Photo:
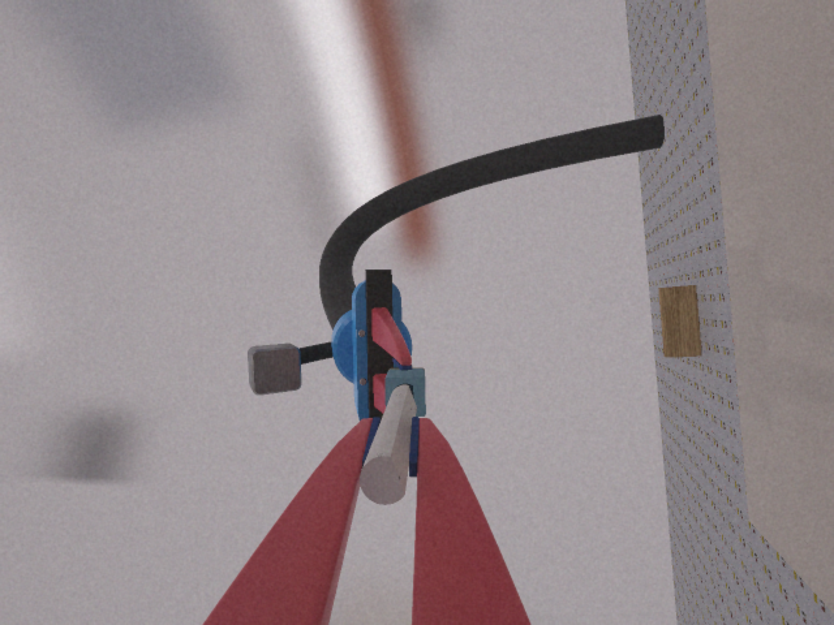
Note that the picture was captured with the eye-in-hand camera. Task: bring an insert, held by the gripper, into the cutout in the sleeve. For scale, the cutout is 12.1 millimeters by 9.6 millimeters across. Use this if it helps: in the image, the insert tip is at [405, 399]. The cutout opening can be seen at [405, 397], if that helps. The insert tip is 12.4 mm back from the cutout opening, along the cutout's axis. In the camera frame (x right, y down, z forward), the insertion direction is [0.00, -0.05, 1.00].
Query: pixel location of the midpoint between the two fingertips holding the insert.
[396, 423]

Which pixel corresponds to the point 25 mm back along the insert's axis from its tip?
[400, 416]

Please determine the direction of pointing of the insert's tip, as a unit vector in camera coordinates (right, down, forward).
[0.04, -0.05, 1.00]

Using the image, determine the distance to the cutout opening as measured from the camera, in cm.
19.5 cm

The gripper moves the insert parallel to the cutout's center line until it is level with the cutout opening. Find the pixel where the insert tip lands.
[405, 391]

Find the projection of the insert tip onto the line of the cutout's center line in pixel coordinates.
[404, 404]

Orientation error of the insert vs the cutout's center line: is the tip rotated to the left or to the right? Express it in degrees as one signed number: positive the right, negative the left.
1.8

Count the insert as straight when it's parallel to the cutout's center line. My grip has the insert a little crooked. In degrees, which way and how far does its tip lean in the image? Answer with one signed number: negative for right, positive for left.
-1.8°

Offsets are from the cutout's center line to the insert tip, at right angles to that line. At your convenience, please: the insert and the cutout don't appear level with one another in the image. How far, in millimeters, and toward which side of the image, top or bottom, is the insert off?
Toward the top, 2 mm

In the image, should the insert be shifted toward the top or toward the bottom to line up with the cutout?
Toward the bottom

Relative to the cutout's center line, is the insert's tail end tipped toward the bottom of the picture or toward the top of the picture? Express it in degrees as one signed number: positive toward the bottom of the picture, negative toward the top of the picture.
0.0

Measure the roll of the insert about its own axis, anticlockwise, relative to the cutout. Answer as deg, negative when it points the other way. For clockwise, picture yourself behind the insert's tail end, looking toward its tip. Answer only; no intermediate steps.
19.8

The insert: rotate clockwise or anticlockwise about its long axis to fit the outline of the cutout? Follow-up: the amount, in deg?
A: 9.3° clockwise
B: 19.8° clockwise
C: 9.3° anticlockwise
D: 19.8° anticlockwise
B

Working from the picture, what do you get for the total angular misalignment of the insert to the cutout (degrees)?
1.8°
